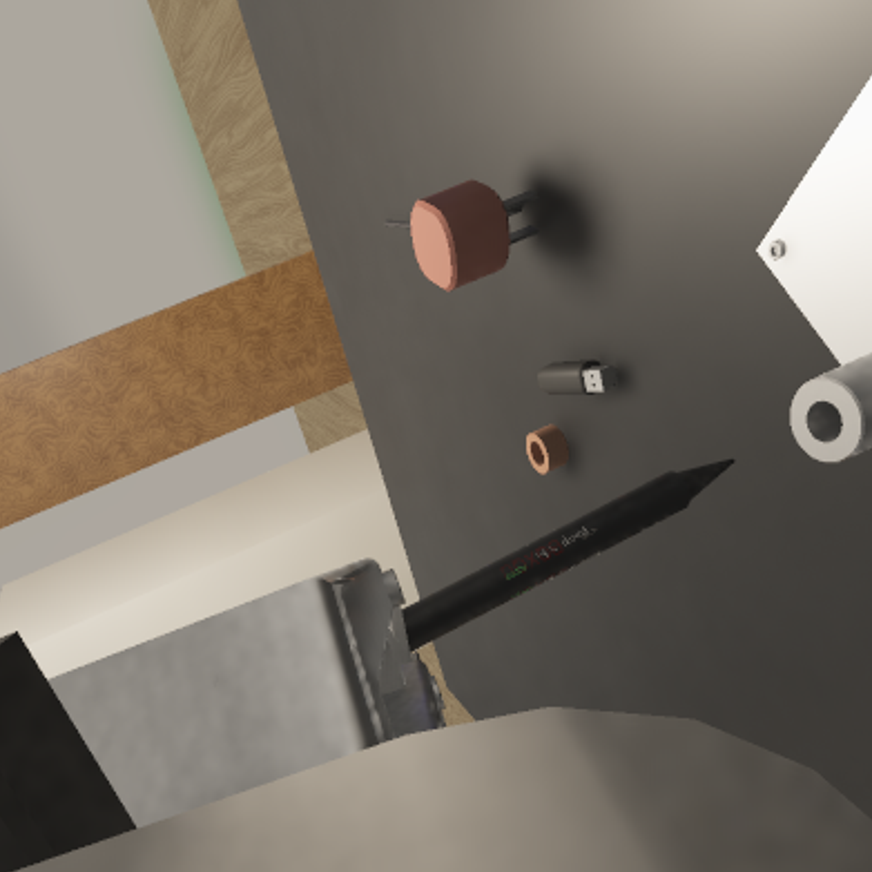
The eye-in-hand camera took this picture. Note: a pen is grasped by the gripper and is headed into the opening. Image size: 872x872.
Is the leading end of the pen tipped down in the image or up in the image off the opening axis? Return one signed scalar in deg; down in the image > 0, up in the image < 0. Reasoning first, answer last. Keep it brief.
Leading end at (733, 460)
50 mm back along its center line: (526, 568)
If it were straight, that would be at (522, 557)
The difference has a component of 11.2 px down in the image
At about 4.97 px/mm, that's 11.2 / 4.97 = 2.3 mm
Its tail end leans asin(2.3 / 50) = 3° that way, so its leading end points up in the image
=> -3
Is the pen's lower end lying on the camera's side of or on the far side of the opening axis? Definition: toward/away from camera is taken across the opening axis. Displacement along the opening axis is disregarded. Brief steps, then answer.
Leading end at (733, 460), opening at (824, 422)
Gap along the axis ≈ 20.5 mm
Pushed straight in, it lands at (815, 422)
Its miss has a component of 7.6 px away from the camera
Scale that way ≈ 3.95 px/mm
Offset = 7.6 / 3.95 = 1.9 mm
=> far side
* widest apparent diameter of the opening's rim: 43 px
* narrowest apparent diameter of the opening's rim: 35 px
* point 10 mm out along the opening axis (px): (783, 440)
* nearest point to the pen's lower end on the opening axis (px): (740, 460)
